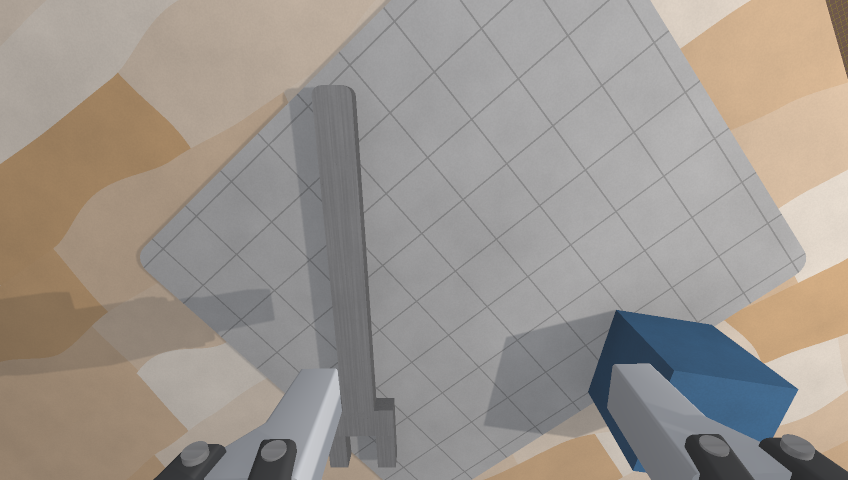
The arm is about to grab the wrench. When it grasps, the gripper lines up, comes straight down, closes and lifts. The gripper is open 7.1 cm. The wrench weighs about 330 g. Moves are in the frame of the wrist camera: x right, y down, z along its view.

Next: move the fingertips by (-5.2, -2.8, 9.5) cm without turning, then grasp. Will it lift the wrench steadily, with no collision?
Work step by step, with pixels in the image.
Open fingertips: (276, 264) and (417, 261)
Their height above the table: 0.4 cm
Way in: clear.
The fingers overlap it by 0.6 cm from their tips.
Width at the pads: 1.6 cm
Once gripped, the pads press on it head-on.
Weight: about 330 g
Center of mass: (352, 318), 3.0 cm horizontally from the middle of where it's gripped
The pads can hold that.
Answer: Yes.
